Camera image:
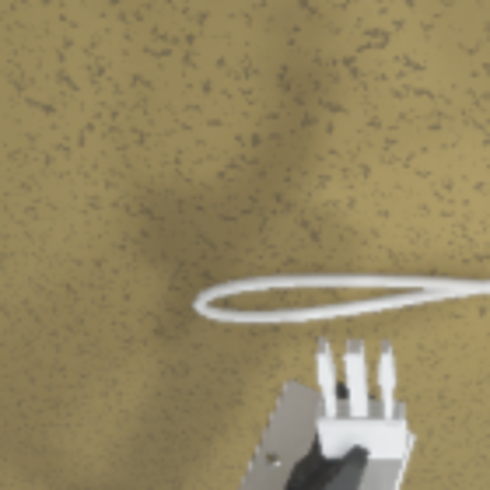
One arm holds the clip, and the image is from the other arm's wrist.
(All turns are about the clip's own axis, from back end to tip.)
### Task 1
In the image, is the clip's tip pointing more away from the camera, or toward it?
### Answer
toward
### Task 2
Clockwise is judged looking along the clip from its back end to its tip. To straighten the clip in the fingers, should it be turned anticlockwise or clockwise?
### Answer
anticlockwise
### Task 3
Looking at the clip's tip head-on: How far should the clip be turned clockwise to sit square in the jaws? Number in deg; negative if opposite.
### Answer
13
